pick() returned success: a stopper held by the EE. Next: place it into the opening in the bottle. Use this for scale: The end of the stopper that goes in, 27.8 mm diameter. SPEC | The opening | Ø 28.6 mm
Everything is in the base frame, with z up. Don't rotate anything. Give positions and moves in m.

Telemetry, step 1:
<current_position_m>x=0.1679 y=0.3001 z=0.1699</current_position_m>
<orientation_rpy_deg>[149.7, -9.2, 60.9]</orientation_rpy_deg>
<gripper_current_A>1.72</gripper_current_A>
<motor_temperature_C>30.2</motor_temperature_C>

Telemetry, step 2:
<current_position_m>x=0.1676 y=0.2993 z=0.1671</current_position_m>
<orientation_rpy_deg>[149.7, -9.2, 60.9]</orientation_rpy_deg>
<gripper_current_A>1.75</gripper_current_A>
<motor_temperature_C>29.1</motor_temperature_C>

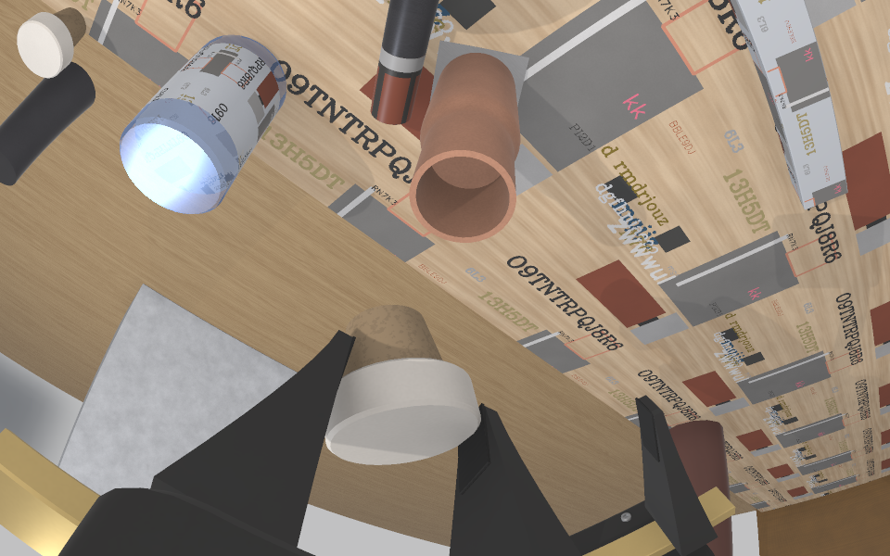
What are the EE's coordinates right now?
x=0.1676 y=0.2993 z=0.1671
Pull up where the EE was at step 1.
x=0.1679 y=0.3001 z=0.1699
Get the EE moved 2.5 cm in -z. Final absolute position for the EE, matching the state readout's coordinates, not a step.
x=0.1676 y=0.2993 z=0.1421
